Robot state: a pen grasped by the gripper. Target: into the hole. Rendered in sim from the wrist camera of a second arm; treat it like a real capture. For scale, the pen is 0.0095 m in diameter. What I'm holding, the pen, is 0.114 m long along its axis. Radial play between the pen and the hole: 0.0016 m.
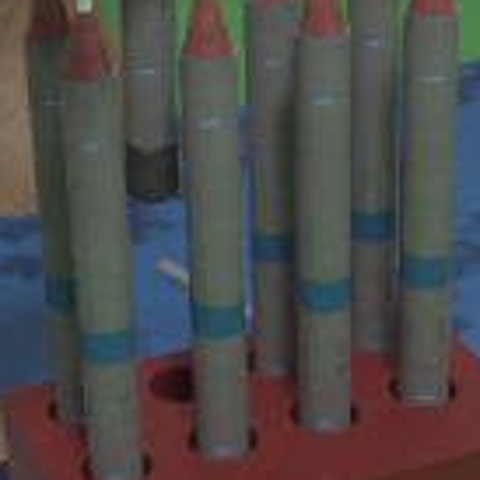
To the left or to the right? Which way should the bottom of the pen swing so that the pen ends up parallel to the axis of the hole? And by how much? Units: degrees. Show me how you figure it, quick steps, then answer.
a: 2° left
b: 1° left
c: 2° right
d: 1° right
Bottom at (151, 194)
30 mm back along its center line: (148, 37)
If it were straight, that would be at (142, 36)
The difference has a component of 5.8 px to the right
At about 5.87 px/mm, that's 5.8 / 5.87 = 1.0 mm
Its rear end leans asin(1.0 / 30) = 2° that way, so its bottom points to the left
So: c
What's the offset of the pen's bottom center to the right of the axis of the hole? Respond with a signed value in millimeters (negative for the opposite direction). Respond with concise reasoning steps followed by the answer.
Bottom at (151, 194), hole at (181, 384)
Gap along the axis ≈ 42.9 mm
Pushed straight in, it lands at (163, 398)
Its miss has a component of 18.8 px to the left
Scale that way ≈ 5.24 px/mm
Offset = 18.8 / 5.24 = 3.6 mm
So: -3.6
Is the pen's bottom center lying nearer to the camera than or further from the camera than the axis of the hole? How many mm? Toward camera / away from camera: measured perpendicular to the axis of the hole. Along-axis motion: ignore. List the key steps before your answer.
Bottom at (151, 194), hole at (181, 384)
Gap along the axis ≈ 42.9 mm
Pushed straight in, it lands at (163, 398)
Its miss has a component of 13.8 px nearer to the camera
Scale that way ≈ 2.85 px/mm
Offset = 13.8 / 2.85 = 4.8 mm
So: 4.8 mm nearer
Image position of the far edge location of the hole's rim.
(180, 366)
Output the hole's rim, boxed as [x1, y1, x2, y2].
[148, 366, 214, 402]
